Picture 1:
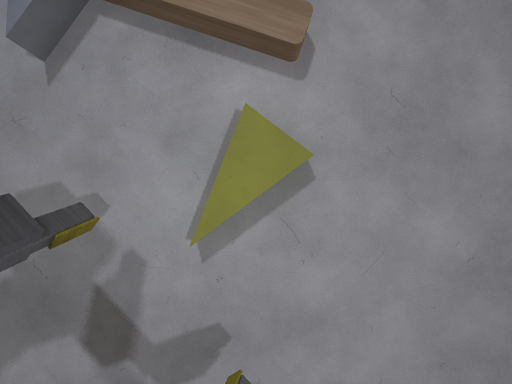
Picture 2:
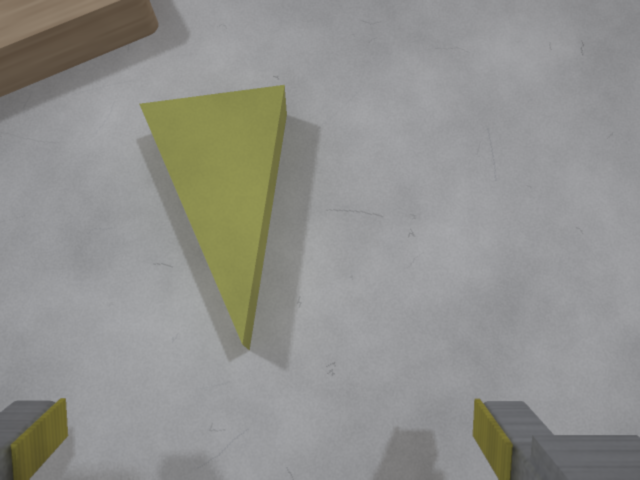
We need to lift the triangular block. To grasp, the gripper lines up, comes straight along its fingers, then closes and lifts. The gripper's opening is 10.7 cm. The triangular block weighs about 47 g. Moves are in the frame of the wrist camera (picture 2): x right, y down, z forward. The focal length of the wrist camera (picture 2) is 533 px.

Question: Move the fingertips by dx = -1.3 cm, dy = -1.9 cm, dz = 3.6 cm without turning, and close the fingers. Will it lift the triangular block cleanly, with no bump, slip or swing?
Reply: Yes

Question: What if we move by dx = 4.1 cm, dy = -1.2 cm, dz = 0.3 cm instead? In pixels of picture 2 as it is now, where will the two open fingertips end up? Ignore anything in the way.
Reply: (226, 368) and (622, 368)

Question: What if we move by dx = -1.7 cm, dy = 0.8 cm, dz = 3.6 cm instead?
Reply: (67, 404) and (390, 405)

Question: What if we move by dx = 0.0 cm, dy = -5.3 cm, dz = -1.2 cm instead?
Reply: (43, 211) and (487, 215)

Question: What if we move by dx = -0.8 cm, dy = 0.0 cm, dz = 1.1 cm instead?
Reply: (55, 404) and (432, 404)

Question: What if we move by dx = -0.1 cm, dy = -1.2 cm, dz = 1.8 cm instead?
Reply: (91, 355) and (451, 356)

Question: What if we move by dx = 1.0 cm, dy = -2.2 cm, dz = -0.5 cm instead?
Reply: (96, 337) and (515, 338)
